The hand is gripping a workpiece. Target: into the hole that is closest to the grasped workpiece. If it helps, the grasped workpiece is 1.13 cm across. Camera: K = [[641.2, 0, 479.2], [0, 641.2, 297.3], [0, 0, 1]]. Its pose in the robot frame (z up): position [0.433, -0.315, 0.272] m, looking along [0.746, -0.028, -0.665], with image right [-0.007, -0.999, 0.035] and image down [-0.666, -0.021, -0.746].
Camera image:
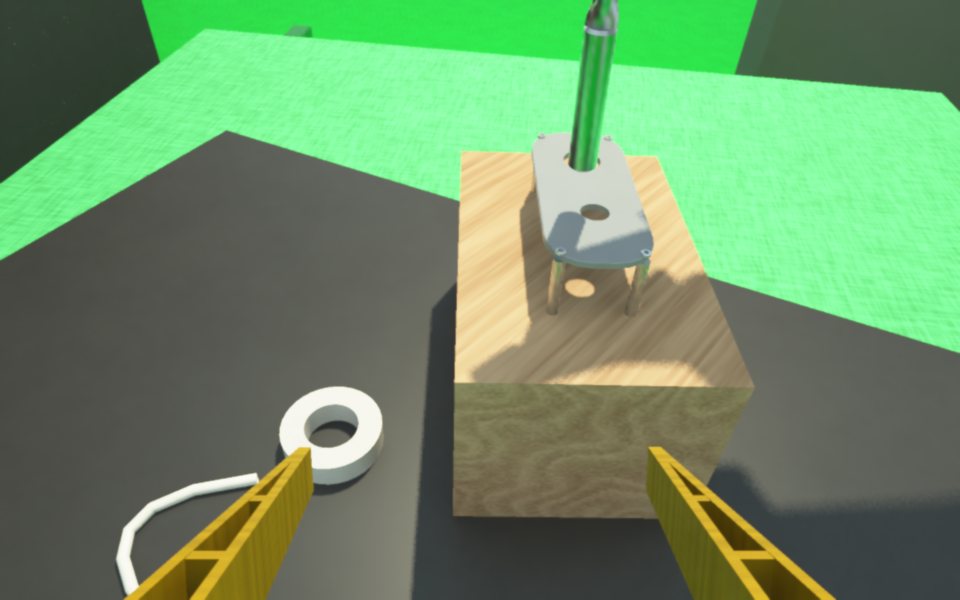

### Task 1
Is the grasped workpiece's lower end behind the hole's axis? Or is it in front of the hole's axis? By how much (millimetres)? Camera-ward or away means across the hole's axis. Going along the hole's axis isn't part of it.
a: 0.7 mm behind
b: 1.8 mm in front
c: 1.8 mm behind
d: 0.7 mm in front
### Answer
c

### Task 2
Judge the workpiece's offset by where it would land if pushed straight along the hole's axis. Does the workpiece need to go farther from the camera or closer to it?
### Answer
Closer to the camera, by 1.8 mm.

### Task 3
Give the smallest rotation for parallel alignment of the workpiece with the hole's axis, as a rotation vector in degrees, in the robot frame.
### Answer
[2, 2, 0]

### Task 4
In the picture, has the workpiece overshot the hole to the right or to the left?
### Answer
It has overshot to the left.

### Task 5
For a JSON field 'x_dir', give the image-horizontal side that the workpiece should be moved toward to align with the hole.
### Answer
right

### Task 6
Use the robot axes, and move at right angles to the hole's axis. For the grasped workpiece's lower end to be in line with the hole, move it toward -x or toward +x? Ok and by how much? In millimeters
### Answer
3.5 mm -x

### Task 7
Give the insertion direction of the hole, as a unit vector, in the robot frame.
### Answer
[0.00, 0.00, -1.00]

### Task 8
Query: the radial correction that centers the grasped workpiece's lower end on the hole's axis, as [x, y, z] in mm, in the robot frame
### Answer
[-3.5, -7.7, 0.0]
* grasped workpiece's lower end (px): (581, 166)
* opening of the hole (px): (594, 212)
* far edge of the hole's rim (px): (596, 204)
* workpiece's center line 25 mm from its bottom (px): (589, 107)
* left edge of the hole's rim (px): (580, 209)
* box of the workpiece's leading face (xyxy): [570, 160, 593, 172]
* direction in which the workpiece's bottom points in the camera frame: [-0.01, 0.73, 0.69]
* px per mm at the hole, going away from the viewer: 1.3
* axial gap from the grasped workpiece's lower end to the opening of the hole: 19.1 mm
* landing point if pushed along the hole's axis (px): (575, 206)
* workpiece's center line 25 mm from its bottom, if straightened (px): (591, 107)
